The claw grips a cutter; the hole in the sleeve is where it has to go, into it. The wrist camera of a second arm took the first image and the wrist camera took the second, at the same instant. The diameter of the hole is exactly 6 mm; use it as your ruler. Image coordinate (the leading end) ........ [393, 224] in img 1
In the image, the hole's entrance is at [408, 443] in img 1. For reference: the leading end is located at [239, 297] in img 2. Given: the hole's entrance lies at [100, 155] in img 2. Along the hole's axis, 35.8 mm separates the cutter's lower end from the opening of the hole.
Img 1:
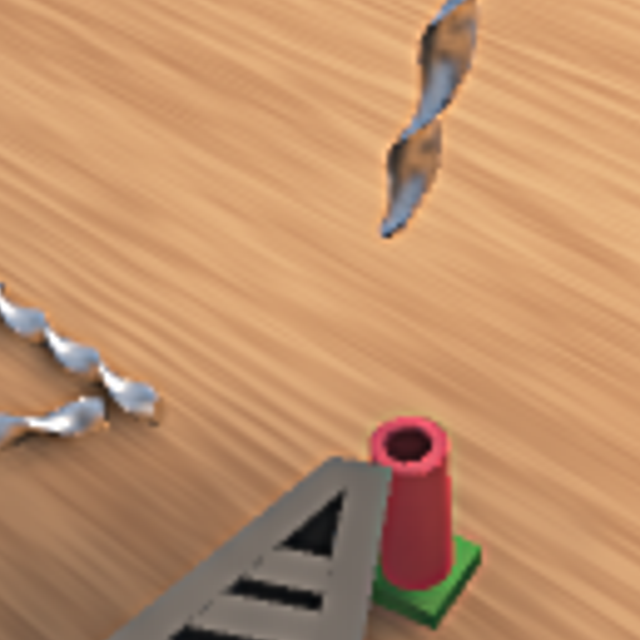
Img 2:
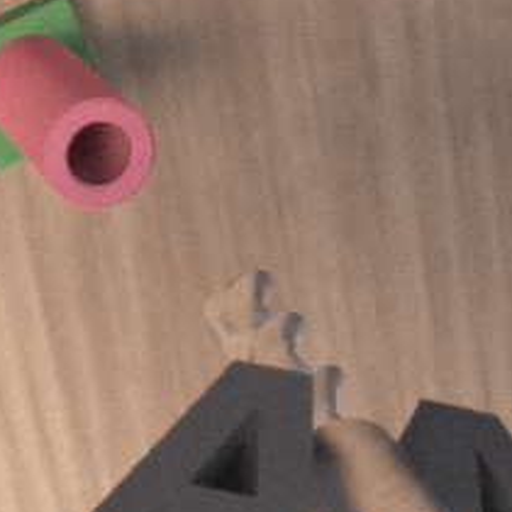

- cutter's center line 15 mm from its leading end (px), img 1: [427, 113]
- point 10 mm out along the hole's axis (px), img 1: [404, 389]
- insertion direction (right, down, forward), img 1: [0.01, 0.66, 0.75]
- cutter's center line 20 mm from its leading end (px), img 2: [280, 363]
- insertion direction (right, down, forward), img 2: [-0.29, -0.35, 0.89]
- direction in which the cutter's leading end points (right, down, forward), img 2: [-0.06, -0.20, 0.98]
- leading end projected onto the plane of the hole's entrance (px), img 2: [99, 155]
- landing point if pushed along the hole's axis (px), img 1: [409, 442]
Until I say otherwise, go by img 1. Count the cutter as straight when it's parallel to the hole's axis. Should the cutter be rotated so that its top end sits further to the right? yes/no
no
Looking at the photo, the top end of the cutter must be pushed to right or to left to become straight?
left
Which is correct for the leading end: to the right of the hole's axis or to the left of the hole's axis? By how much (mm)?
0.1 mm right
